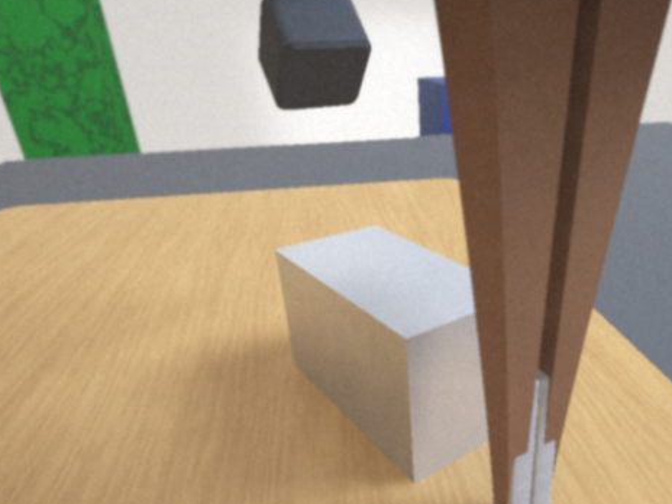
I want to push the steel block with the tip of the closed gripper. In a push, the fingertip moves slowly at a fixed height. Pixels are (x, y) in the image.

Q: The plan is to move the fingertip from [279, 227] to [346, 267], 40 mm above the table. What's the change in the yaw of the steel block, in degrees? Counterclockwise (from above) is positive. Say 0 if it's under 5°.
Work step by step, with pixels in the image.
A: In the image, it goes mostly right.
The center of mass is at [391, 334]. Projected to the push's height, it's at [388, 293].
The push's line passes through the center of mass.
Pushing right, through the center of mass, slides it with almost no turn.
Answer: 0
